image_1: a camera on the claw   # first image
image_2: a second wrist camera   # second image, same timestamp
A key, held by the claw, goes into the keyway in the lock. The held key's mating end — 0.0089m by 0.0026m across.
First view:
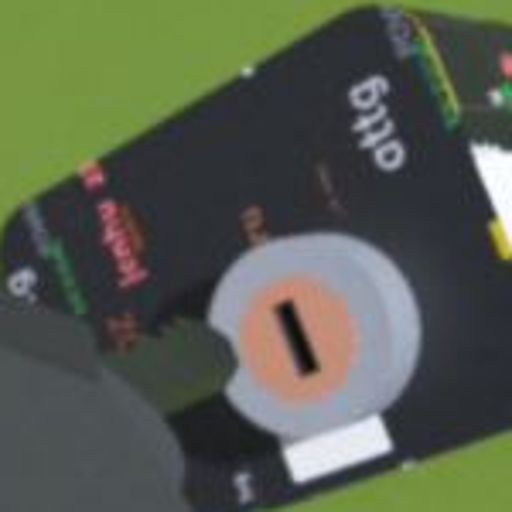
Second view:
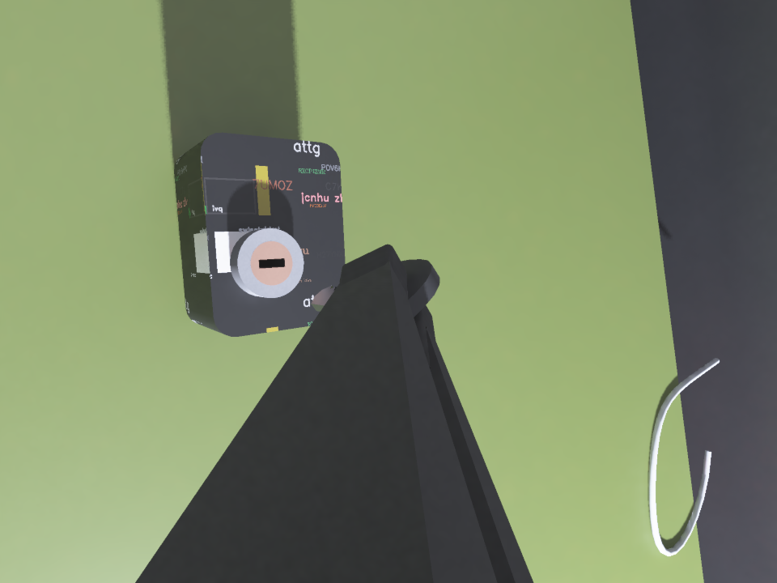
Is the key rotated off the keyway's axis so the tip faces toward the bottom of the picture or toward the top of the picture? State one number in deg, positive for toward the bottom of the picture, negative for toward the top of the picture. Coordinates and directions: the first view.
-5

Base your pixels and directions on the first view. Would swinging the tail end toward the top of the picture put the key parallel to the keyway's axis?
yes

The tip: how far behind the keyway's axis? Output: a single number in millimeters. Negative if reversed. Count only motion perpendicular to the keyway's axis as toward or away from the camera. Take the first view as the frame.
-9.1

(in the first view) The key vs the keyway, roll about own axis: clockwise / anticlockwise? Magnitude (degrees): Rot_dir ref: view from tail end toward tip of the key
anticlockwise, 34°

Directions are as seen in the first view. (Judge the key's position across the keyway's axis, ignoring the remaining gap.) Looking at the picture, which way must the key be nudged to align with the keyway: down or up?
Down

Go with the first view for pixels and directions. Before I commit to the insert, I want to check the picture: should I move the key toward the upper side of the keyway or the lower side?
Move it toward the lower side in the picture.
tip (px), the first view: (213, 341)
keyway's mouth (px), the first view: (296, 338)
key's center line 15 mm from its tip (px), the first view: (126, 376)
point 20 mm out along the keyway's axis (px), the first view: (208, 360)
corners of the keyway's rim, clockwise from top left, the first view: (271, 306), (291, 297), (321, 370), (300, 379)
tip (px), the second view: (321, 296)
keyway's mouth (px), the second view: (272, 263)
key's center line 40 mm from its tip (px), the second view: (396, 304)
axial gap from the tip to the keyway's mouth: 33.1 mm
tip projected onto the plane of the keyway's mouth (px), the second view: (274, 290)
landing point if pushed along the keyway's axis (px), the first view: (363, 306)
